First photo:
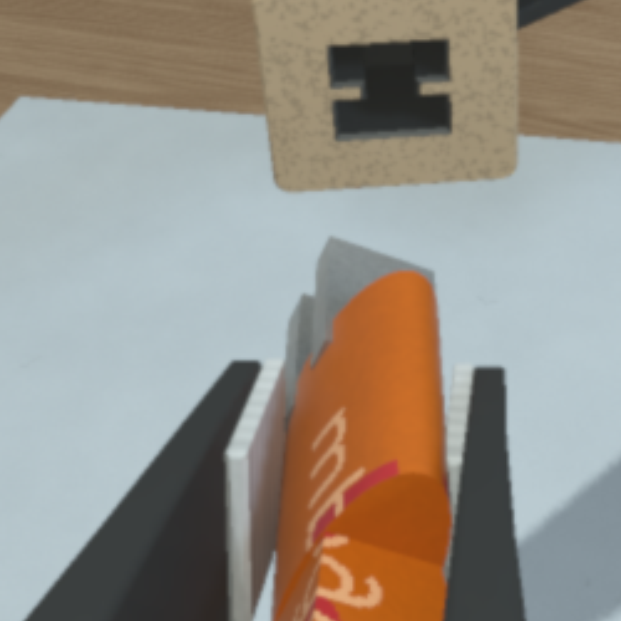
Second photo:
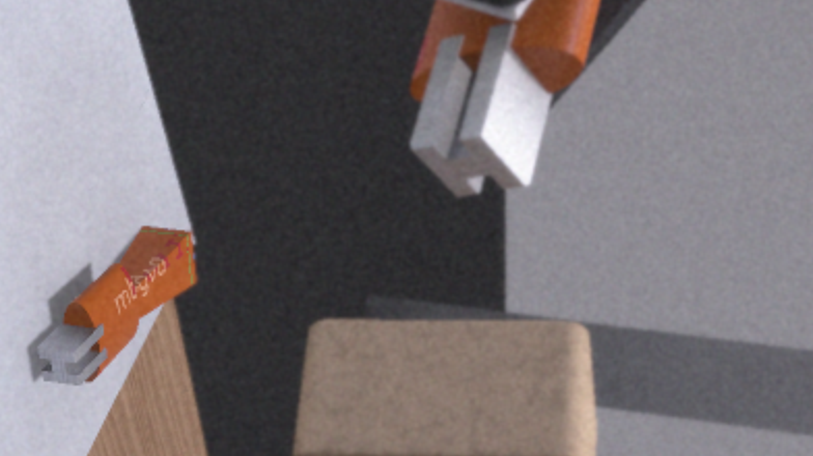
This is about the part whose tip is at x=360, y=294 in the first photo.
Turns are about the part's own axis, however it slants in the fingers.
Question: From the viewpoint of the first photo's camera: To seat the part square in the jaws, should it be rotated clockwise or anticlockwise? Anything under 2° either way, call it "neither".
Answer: Anticlockwise
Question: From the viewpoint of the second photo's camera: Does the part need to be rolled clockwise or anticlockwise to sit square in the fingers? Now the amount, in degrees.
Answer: 24.3° clockwise
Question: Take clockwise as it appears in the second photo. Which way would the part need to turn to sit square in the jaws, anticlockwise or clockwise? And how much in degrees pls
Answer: 24.3° clockwise
